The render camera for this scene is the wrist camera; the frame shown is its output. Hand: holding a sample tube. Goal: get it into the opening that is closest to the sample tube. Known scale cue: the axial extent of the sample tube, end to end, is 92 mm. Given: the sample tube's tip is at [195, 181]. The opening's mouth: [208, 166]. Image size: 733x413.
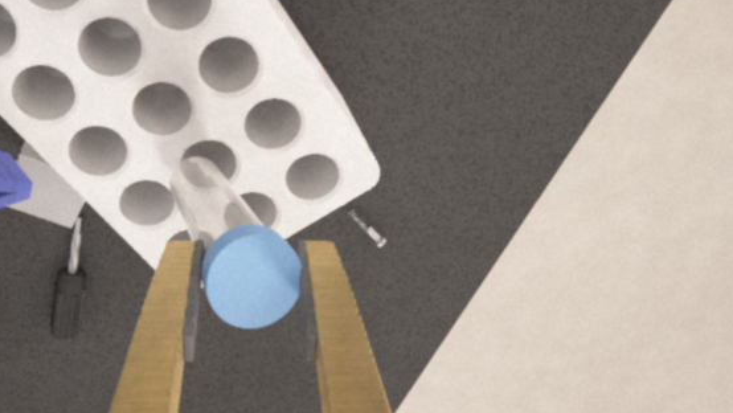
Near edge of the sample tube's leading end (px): [192, 159]
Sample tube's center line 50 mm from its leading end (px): [221, 224]
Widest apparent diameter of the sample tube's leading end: 47 px
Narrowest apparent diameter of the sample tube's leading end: 44 px
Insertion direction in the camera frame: [-0.10, -0.46, 0.88]
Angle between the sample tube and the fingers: 19°
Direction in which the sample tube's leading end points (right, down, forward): [-0.23, -0.15, 0.96]
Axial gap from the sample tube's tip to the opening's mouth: 12.5 mm
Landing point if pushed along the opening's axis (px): [194, 163]
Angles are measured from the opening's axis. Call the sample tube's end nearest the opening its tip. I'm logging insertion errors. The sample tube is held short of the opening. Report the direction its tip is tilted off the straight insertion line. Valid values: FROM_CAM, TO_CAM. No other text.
FROM_CAM
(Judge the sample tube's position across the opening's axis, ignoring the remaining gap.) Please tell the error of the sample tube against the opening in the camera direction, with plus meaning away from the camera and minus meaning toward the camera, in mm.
-1.8 mm
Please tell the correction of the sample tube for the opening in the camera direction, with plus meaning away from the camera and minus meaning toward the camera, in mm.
+1.8 mm
